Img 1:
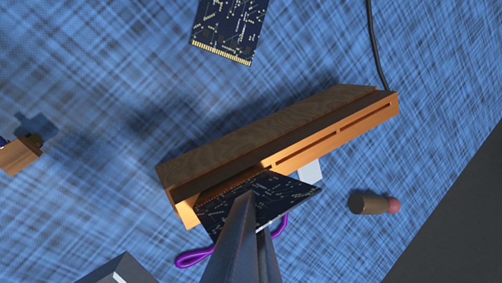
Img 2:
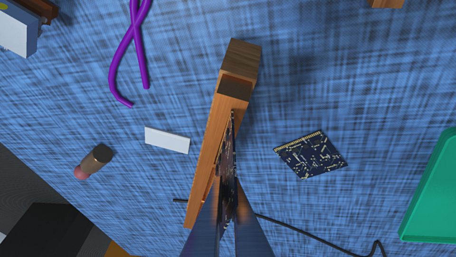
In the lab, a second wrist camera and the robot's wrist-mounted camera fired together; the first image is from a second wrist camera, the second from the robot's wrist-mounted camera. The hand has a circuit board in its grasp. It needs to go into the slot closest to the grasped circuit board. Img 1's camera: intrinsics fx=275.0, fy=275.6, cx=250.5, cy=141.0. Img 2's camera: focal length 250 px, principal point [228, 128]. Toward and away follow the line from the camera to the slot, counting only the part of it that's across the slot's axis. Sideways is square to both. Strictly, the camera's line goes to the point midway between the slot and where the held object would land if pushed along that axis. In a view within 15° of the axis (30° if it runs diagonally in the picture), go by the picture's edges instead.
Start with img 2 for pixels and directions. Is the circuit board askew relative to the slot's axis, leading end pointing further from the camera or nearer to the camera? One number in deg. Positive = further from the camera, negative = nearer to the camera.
-1
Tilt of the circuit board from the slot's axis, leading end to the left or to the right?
left
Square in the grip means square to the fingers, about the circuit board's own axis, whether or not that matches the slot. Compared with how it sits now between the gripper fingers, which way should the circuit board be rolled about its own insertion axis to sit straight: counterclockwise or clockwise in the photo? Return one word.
counterclockwise
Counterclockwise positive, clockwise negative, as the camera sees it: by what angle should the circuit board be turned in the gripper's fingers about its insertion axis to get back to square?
13°
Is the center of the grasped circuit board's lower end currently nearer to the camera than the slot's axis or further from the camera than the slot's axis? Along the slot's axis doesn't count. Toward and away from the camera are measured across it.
nearer
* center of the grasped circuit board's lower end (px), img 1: [230, 188]
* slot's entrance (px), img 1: [236, 184]
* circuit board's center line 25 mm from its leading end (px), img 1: [243, 197]
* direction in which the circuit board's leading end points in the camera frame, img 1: [-0.38, -0.06, 0.92]
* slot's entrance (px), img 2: [222, 142]
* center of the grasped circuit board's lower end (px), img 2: [223, 138]
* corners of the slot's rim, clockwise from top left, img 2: [230, 112], [233, 113], [216, 165], [213, 164]
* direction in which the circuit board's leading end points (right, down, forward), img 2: [-0.02, -0.73, 0.69]
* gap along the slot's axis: 0.5 mm
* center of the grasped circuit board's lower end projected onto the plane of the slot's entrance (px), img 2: [223, 137]
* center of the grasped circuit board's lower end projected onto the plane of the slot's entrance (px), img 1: [230, 188]
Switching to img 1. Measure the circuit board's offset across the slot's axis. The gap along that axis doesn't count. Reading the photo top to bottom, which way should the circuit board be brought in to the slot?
Toward the top
